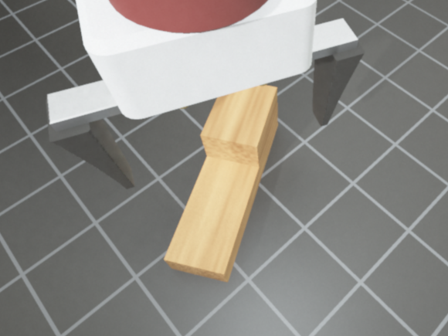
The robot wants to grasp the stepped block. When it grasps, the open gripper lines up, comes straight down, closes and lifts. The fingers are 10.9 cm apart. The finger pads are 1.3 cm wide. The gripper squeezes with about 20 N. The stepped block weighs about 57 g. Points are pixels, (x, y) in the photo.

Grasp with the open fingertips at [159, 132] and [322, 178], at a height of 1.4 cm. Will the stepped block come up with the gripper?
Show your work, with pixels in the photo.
Way in: clear.
The fingers overlap it by 2.5 cm from their tips.
Width at the pads: 3.3 cm
Once gripped, the pads press on it head-on.
Weight: about 57 g
Center of mass: [233, 160], 0.5 cm horizontally from the middle of where it's gripped
The pads can hold that.
Answer: Yes
